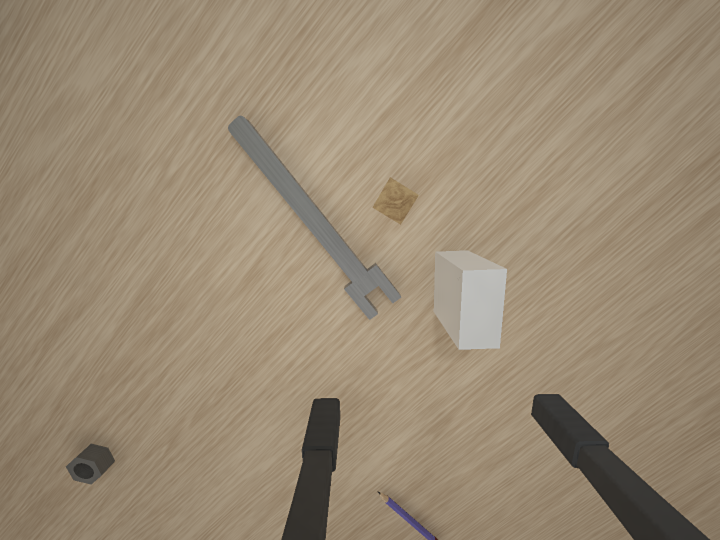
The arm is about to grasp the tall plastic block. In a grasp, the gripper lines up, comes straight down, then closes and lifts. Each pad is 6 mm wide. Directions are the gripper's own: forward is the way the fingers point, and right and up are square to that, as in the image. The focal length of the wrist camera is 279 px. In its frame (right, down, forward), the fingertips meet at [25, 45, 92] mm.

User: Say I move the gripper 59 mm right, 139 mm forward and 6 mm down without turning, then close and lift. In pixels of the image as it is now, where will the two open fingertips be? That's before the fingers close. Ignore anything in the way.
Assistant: [423, 290] and [500, 288]

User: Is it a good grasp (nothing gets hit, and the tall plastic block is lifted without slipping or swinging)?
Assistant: Yes.

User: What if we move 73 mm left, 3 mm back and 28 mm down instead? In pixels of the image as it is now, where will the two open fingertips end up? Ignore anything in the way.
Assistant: [132, 488] and [314, 485]

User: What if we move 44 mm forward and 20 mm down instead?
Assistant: [347, 378] and [473, 375]

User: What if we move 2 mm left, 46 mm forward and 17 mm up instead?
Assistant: [340, 308] and [473, 305]

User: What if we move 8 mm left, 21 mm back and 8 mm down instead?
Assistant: [305, 491] and [544, 487]

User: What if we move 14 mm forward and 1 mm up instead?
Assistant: [342, 380] and [509, 377]

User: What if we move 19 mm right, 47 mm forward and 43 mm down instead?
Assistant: [384, 413] and [503, 411]

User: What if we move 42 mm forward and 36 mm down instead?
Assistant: [348, 407] and [472, 405]

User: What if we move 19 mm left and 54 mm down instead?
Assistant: [296, 530] and [463, 527]
